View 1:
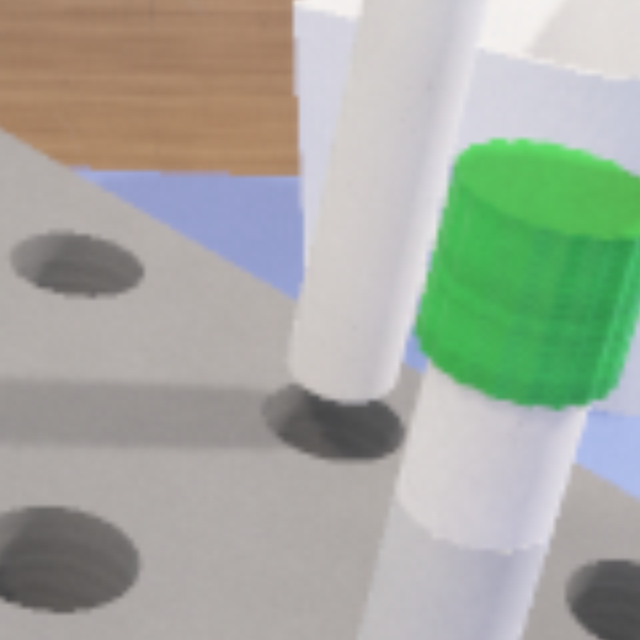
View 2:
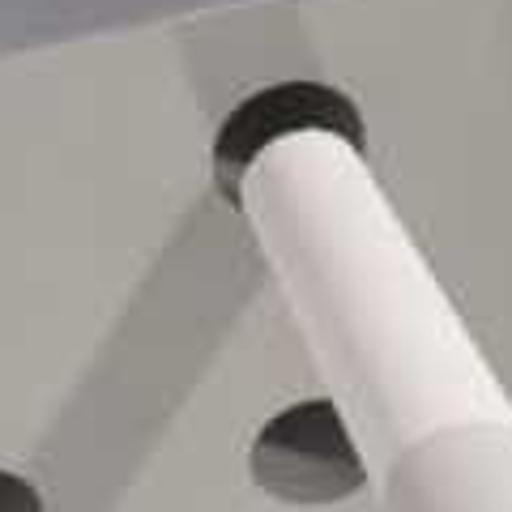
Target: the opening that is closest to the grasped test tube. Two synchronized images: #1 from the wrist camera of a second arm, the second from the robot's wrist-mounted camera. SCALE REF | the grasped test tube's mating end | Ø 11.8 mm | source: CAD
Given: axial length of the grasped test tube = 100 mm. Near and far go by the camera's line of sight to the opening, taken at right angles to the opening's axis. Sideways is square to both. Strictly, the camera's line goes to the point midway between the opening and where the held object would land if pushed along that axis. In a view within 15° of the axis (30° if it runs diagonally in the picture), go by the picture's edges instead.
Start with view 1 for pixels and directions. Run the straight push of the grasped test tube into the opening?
Yes. It's lined up and straight, so slide it straight in.
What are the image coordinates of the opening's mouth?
(334, 421)
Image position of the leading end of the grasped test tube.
(340, 375)
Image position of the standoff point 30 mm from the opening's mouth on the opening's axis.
(390, 170)
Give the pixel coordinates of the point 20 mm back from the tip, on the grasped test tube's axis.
(378, 207)
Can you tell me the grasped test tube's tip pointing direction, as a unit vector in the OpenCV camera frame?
[-0.23, 0.86, 0.45]
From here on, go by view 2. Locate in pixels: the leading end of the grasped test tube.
(298, 179)
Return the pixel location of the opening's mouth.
(288, 151)
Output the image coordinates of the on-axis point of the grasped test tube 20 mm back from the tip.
(353, 283)
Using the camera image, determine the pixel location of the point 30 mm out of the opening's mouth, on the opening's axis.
(371, 307)
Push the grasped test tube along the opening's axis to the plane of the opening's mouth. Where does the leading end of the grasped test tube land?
(284, 153)
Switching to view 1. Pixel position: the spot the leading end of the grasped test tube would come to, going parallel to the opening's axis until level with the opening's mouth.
(330, 419)
